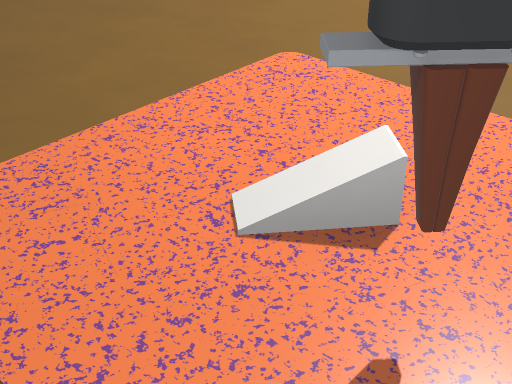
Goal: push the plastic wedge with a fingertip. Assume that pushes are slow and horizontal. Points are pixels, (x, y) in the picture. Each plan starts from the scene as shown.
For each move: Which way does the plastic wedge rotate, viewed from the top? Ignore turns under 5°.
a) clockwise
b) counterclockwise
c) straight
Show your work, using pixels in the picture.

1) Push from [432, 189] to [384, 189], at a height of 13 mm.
Center of mass: [336, 187]
Looking along the push, its line passes 1 mm left of the center of mass.
That leaves almost no lever to turn it.
Answer: c

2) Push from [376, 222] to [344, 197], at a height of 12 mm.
Center of mass: [336, 187]
Looking along the push, its line passes 1 mm left of the center of mass.
That leaves almost no lever to turn it.
Answer: c

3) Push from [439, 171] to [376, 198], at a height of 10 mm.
Center of mass: [336, 187]
Looking along the push, its line passes 17 mm left of the center of mass.
Pushing on the left turns it clockwise.
Answer: a

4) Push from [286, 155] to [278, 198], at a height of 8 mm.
Center of mass: [336, 187]
Looking along the push, its line passes 31 mm right of the center of mass.
Pushing on the right turns it counterclockwise.
Answer: b

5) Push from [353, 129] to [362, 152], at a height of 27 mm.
Center of mass: [336, 187]
Looking along the push, its line passes 15 mm left of the center of mass.
Pushing on the left turns it clockwise.
Answer: a
